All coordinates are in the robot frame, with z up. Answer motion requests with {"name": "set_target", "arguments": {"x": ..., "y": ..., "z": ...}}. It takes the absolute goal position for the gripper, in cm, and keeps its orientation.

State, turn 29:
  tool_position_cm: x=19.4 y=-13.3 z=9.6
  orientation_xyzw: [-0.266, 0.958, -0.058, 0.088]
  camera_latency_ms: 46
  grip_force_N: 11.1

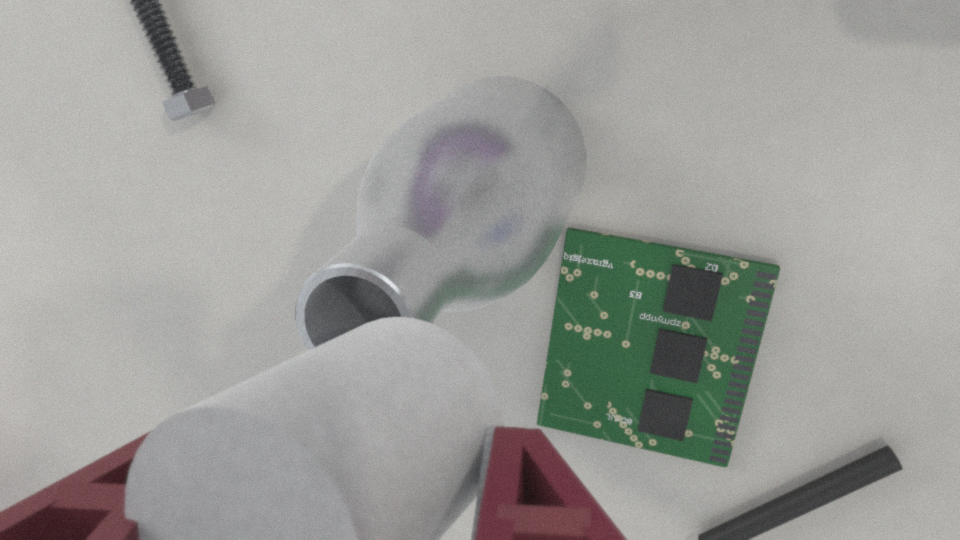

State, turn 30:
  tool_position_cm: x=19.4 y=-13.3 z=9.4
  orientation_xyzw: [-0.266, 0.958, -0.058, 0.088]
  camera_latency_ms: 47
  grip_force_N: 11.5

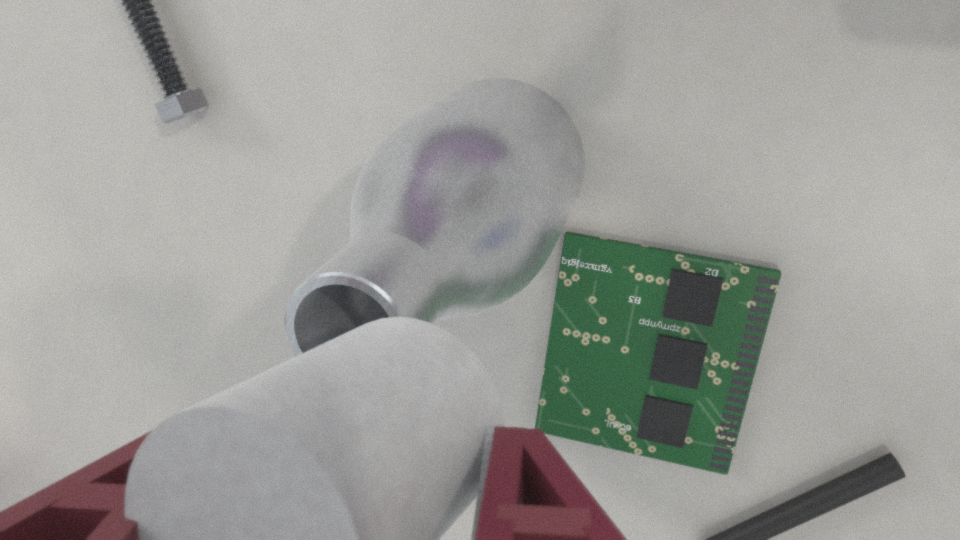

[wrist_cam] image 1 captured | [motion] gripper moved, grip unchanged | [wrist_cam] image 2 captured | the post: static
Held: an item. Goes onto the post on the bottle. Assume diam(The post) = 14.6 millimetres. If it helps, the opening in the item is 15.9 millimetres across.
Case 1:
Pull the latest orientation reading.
[-0.266, 0.958, -0.058, 0.088]
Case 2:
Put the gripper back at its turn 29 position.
{"name": "set_target", "arguments": {"x": 19.4, "y": -13.3, "z": 9.6}}
